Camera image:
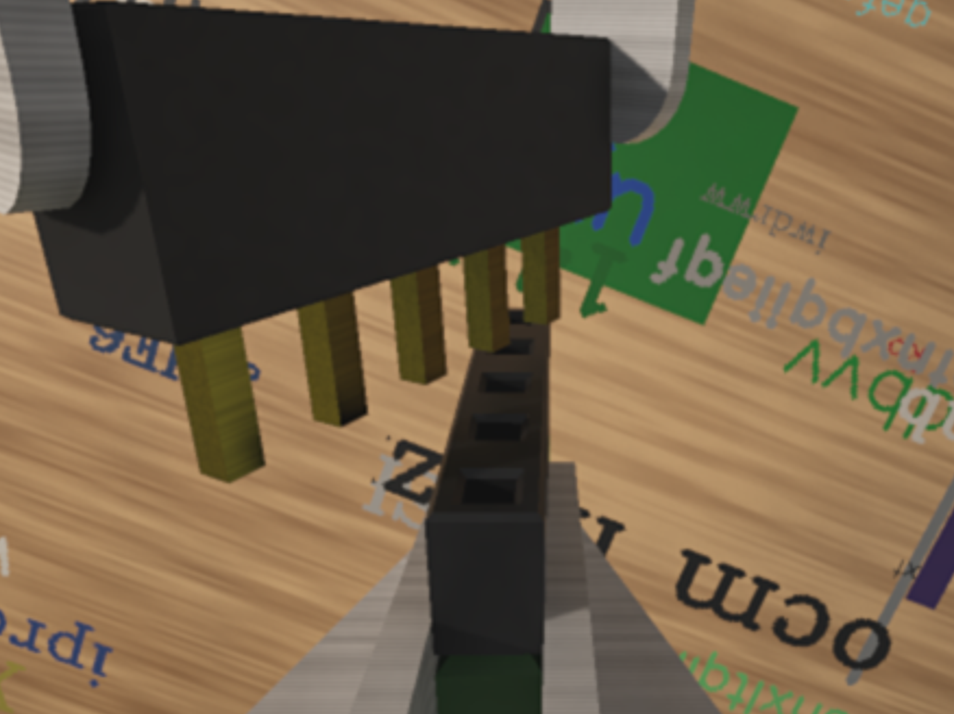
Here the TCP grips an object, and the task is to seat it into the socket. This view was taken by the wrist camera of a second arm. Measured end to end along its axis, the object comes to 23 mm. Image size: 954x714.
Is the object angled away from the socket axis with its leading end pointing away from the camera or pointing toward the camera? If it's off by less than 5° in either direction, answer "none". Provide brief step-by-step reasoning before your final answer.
If it were straight, the object would be seen about 67° from end-on
It's seen about 69° from end-on
Its back end leans 69 - 67 = 2° away from the camera, so its leading end points toward the camera
Answer: none
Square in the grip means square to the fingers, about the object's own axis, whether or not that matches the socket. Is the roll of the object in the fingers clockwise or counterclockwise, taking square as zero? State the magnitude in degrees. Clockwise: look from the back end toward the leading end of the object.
Counterclockwise, 9°
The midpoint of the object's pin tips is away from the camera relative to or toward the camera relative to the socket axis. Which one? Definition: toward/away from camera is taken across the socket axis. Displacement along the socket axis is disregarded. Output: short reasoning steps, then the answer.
Leading end at [423, 377], socket at [505, 381]
Gap along the axis ≈ 2.7 mm
Pushed straight in, it lands at [426, 411]
Its miss has a component of 26.2 px toward the camera
Scale that way ≈ 5.36 px/mm
Offset = 26.2 / 5.36 = 4.9 mm
Answer: Toward
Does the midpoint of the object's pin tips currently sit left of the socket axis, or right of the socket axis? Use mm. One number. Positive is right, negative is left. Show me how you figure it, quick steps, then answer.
Leading end at [423, 377], socket at [505, 381]
Gap along the axis ≈ 2.7 mm
Pushed straight in, it lands at [426, 411]
Its miss has a component of 80.4 px left
Scale that way ≈ 13.18 px/mm
Offset = 80.4 / 13.18 = 6.1 mm
Answer: -6.1
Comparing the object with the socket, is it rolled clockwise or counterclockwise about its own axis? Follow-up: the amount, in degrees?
Clockwise, 31°
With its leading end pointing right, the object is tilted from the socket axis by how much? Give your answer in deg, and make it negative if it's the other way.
+2
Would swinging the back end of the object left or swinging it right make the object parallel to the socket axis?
Right
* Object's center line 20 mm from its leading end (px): [397, 79]
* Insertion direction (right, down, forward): [-0.02, 0.92, 0.39]
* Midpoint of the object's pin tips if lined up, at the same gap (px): [504, 350]
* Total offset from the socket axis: 7.8 mm
